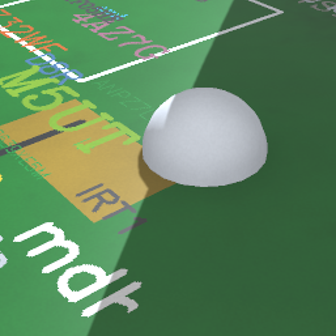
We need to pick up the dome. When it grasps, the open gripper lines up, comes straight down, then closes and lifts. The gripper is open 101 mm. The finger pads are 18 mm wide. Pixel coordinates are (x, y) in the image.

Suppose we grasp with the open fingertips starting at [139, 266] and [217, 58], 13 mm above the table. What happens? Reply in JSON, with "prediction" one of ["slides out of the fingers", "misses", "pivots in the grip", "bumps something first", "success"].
{"prediction": "slides out of the fingers"}
